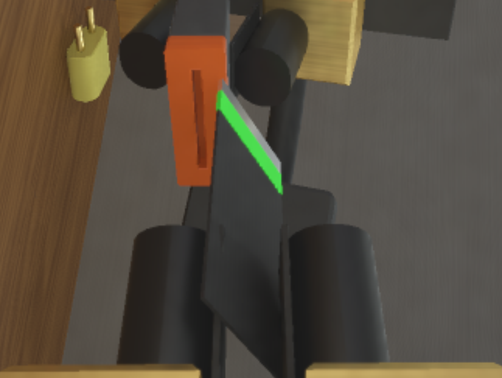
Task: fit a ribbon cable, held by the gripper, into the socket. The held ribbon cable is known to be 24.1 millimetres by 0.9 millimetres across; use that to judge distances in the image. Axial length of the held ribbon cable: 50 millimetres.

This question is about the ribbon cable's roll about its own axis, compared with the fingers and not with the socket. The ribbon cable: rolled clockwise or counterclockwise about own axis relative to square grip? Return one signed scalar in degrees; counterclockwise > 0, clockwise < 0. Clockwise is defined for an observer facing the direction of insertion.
29
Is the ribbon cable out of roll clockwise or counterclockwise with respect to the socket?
counterclockwise
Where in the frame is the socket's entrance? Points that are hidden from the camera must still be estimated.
(199, 122)
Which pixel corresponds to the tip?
(250, 123)
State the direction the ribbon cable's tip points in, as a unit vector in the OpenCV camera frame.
[0.00, -0.54, 0.84]
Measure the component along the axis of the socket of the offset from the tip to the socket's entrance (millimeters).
0.7 mm
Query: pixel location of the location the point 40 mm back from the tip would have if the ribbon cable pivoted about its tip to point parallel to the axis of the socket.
(250, 287)
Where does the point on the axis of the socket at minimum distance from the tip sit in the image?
(199, 124)
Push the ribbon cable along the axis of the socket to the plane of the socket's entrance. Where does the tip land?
(250, 121)
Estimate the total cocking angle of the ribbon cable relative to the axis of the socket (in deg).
0 degrees
